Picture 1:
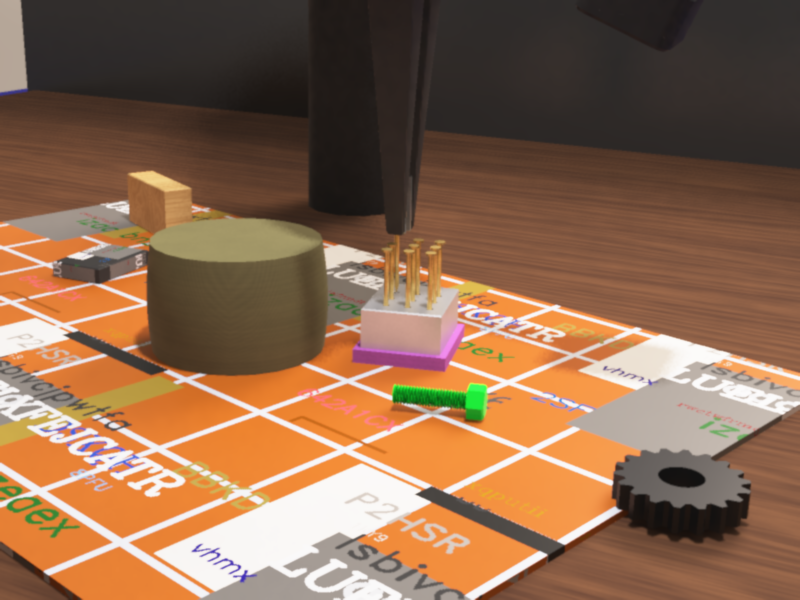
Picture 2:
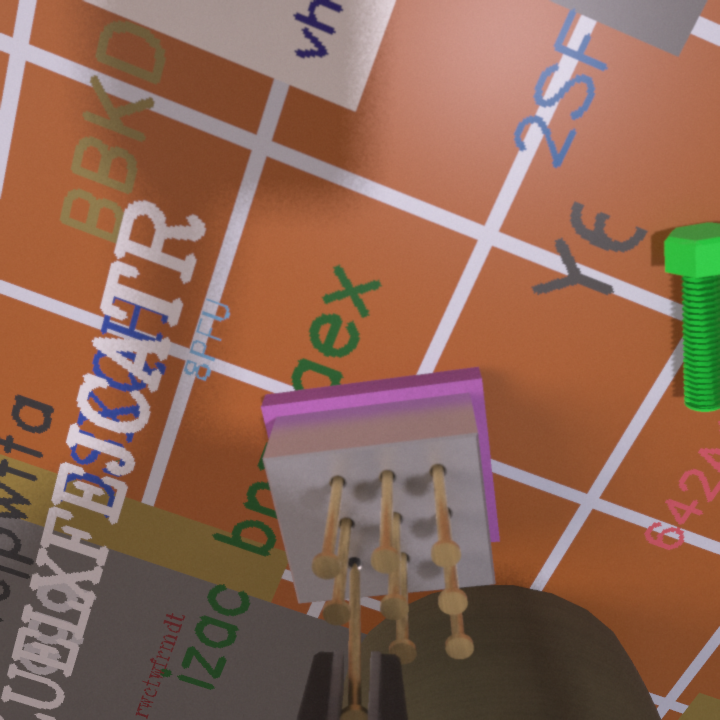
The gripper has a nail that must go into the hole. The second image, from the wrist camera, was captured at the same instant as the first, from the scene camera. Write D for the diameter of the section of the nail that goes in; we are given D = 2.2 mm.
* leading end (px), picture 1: (396,291)
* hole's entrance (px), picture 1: (396,292)
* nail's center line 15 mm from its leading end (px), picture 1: (396,261)
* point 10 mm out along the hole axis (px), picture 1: (396,271)
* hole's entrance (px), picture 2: (354,563)
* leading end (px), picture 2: (354,563)
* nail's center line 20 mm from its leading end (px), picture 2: (354,633)
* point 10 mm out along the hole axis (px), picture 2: (351,596)
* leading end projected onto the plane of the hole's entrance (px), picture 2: (355,562)
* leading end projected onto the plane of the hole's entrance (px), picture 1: (396,292)
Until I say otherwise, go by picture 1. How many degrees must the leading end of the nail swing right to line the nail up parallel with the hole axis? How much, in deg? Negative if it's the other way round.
-1
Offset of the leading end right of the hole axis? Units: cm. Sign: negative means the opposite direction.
0.01
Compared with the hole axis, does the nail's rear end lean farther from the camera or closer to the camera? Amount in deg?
3° closer
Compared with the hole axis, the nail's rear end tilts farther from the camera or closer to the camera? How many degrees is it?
3° closer
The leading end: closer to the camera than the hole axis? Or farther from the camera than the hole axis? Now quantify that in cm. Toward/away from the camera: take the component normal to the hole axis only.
0.02 cm closer
